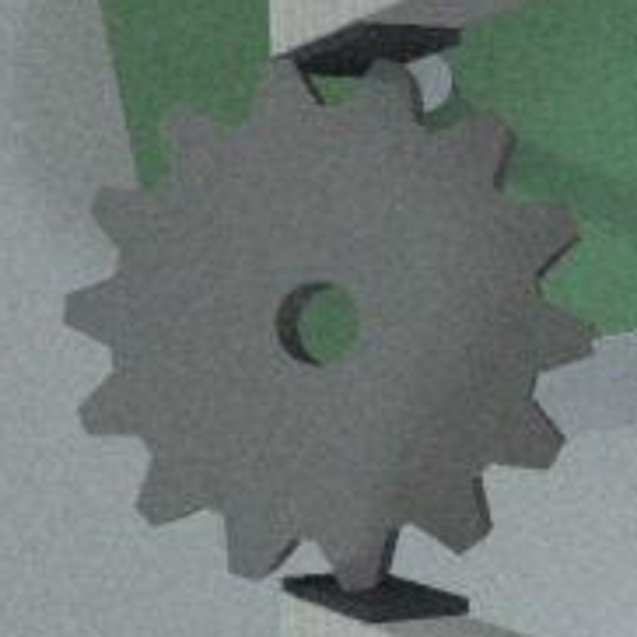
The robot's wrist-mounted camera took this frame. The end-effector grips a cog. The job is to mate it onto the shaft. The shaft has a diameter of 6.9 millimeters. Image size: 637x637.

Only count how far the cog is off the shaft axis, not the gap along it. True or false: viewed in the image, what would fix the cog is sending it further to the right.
True
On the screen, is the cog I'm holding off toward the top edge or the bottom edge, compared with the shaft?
bottom
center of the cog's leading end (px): [336, 326]
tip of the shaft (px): [421, 82]
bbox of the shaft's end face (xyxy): [392, 52, 451, 111]
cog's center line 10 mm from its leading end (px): [320, 323]
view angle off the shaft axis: 11.0°
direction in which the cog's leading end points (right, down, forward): [0.25, 0.00, 0.97]
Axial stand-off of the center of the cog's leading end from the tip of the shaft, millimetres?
Hard to tell from nearly end-on: probably 13 to 32 mm. A side view would help.
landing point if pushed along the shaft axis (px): [361, 326]
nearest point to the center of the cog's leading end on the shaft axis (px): [402, 56]
